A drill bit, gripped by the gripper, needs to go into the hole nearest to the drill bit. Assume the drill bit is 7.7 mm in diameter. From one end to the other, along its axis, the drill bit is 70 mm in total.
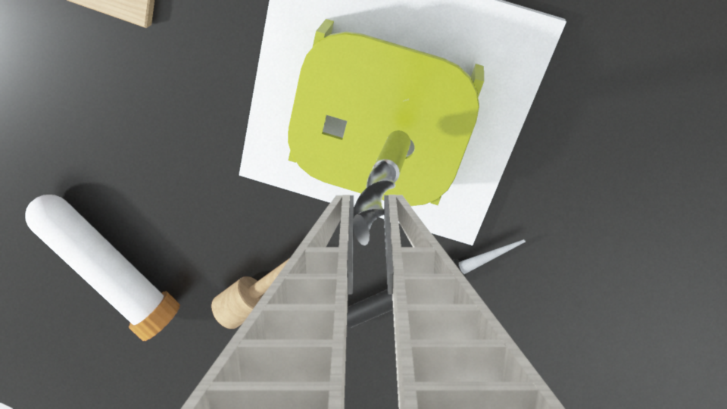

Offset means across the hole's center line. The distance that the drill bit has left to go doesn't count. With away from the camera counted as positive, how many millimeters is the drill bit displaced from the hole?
-6 mm

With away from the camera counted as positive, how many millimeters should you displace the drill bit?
6 mm

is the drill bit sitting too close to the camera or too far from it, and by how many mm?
too close to the camera, 6 mm

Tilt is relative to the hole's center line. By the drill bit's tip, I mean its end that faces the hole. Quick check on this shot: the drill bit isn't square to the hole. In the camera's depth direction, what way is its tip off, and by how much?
Away from the camera, 8°

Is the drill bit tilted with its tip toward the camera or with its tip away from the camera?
It's tilted 8° with its tip away from the camera.

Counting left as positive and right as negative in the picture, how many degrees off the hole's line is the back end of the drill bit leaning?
3°
